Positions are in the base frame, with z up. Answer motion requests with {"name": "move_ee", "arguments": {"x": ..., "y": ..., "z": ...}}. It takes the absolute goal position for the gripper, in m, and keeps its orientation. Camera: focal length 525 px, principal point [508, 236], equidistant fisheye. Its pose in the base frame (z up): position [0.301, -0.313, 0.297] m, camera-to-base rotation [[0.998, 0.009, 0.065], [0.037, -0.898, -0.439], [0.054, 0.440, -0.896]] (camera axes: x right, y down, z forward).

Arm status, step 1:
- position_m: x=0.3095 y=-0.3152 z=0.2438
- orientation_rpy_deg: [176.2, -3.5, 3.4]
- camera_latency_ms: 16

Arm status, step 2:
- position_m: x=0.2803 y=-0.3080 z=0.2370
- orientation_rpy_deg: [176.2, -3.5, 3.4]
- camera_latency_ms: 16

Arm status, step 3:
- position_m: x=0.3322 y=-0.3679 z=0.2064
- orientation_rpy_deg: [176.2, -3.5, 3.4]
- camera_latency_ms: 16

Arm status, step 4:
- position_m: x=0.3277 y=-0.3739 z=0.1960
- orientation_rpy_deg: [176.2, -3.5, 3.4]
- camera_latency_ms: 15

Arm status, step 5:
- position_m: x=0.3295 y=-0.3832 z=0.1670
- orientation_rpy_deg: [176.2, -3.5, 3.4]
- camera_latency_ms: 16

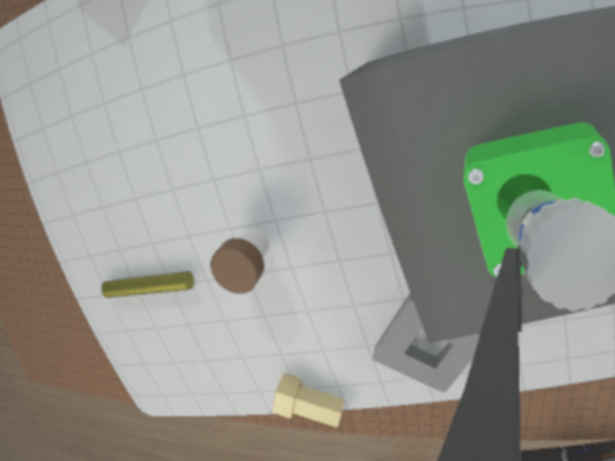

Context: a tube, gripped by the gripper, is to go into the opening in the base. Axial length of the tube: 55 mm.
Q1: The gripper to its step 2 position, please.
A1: {"name": "move_ee", "arguments": {"x": 0.2803, "y": -0.3080, "z": 0.2370}}
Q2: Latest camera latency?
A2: 16 ms
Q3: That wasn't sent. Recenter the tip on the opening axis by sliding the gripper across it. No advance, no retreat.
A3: {"name": "move_ee", "arguments": {"x": 0.3277, "y": -0.3876, "z": 0.1670}}
